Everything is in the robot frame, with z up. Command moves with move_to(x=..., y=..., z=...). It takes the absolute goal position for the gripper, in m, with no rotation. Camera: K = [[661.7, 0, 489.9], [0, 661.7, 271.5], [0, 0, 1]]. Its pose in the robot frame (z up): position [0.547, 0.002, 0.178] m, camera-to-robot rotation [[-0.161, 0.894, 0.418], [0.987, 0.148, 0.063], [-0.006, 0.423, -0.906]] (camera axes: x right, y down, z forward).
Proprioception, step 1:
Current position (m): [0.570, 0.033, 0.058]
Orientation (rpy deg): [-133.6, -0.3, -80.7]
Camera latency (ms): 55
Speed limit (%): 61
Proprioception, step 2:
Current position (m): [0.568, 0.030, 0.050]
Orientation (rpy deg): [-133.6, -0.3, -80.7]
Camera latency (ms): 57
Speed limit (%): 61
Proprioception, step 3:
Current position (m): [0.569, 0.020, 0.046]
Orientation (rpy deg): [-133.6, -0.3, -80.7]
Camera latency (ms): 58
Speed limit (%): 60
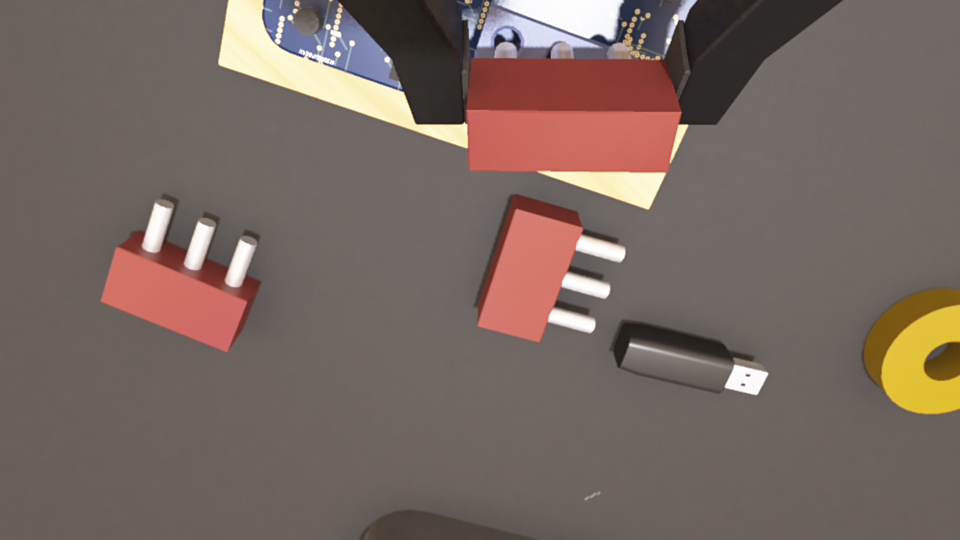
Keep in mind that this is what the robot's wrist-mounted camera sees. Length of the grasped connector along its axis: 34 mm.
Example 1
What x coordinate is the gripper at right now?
0.569

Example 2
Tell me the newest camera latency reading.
58 ms
